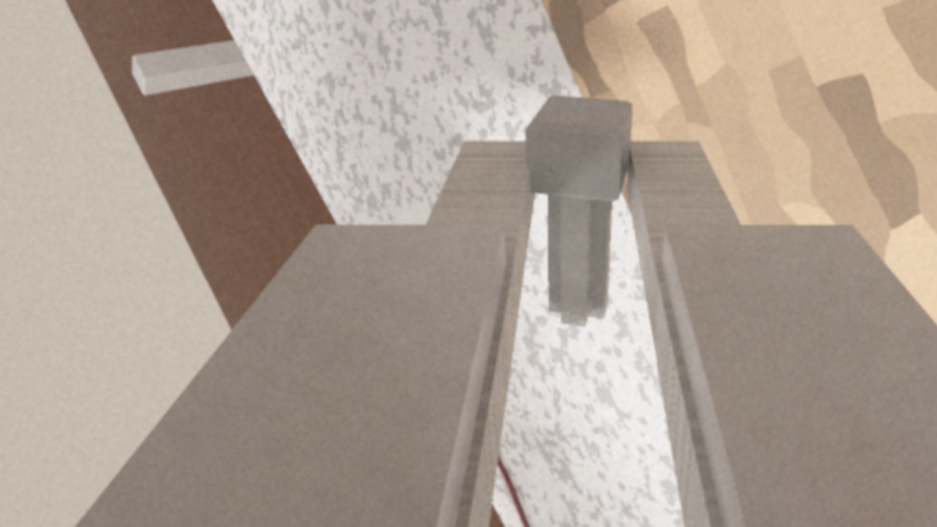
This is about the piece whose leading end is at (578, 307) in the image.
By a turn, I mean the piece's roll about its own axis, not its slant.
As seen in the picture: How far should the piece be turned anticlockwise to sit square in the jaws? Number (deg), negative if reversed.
+11
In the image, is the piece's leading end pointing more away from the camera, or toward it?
away
